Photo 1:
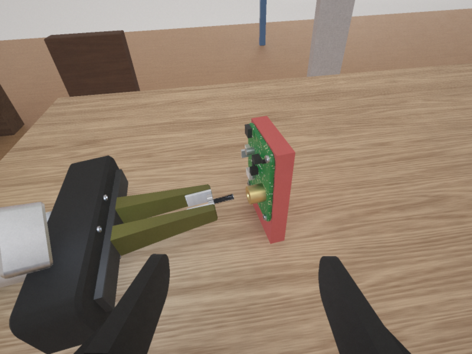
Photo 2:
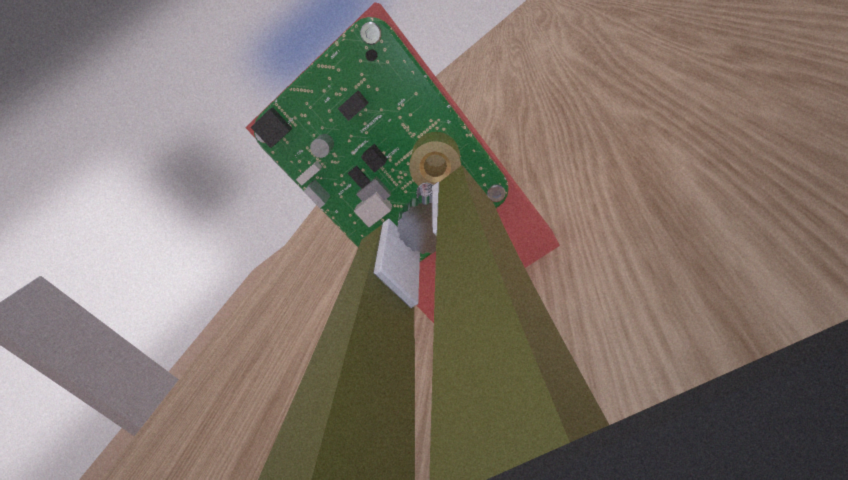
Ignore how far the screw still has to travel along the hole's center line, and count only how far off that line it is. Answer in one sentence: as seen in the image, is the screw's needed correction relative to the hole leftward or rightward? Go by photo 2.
Its needed correction is rightward.
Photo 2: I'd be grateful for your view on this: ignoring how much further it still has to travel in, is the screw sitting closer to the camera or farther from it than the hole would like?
farther
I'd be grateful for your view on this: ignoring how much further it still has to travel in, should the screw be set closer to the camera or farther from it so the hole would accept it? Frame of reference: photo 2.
closer
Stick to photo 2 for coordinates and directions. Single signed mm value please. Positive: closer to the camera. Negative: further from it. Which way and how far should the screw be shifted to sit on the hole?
4
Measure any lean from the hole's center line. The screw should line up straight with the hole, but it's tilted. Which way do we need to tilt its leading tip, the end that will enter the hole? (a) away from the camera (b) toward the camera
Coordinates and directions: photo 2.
a
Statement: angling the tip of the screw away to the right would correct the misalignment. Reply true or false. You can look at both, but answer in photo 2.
true
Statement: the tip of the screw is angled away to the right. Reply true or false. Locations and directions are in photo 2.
false
